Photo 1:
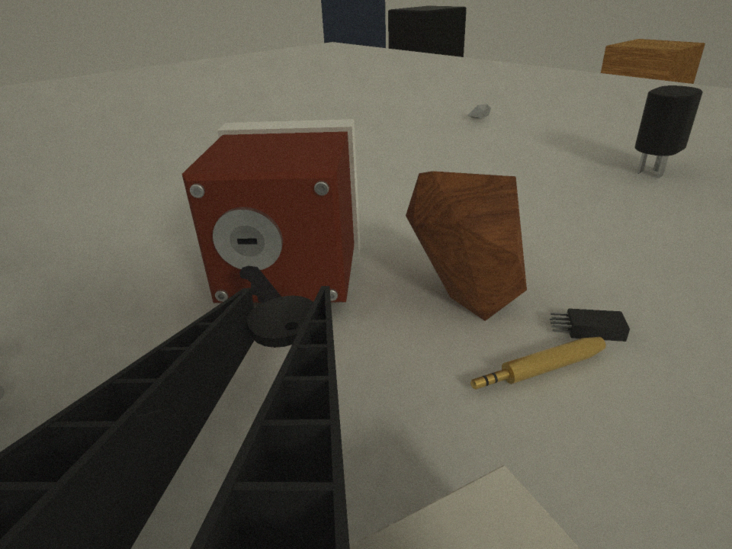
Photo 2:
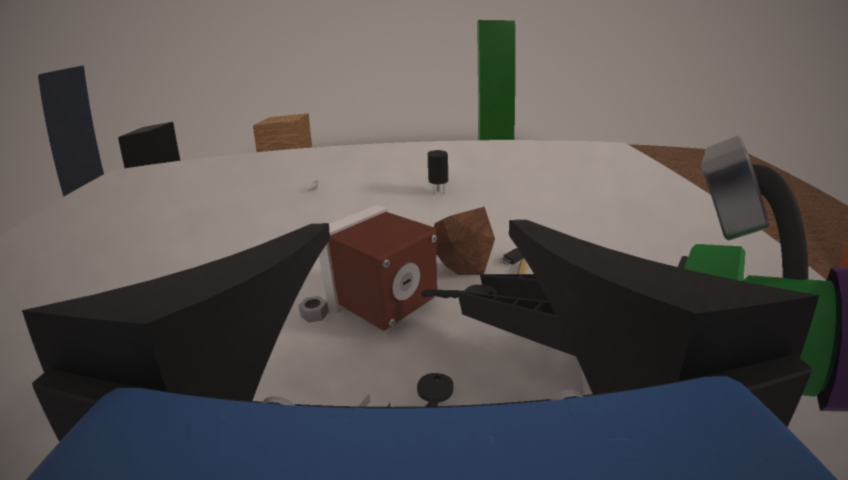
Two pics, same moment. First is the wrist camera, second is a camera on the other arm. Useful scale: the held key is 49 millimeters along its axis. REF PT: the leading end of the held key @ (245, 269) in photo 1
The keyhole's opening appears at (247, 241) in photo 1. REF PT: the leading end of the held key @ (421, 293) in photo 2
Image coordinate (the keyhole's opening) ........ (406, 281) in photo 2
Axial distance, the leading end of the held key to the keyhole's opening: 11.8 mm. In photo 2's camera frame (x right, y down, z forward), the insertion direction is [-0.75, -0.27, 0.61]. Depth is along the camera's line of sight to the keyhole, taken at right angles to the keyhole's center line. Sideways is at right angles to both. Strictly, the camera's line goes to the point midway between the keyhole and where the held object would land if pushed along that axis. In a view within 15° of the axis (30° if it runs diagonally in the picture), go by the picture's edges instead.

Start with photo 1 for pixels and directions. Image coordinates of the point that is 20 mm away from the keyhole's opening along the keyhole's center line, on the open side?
(232, 268)
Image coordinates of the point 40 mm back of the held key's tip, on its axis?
(286, 323)
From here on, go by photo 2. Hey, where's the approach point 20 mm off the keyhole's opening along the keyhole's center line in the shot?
(429, 292)
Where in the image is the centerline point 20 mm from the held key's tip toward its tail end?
(452, 294)
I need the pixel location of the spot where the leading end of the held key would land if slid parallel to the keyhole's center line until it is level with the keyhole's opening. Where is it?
(408, 287)
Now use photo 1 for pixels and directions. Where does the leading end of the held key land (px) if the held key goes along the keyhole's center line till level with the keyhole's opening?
(253, 253)
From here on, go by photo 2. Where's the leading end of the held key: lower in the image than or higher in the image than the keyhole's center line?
lower
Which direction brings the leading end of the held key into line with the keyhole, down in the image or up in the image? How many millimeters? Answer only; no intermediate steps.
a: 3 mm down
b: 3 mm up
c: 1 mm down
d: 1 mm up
b
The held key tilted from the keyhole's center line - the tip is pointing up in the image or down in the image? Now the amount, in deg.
down, 22°
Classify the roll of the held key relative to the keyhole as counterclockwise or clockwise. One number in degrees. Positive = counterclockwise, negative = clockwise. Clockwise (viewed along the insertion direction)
1
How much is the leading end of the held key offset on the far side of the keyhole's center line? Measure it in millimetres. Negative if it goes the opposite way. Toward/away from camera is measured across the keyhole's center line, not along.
5
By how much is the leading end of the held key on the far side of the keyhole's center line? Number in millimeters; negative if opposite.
5
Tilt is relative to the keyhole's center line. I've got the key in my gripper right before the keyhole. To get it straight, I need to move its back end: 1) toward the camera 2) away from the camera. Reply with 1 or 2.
1
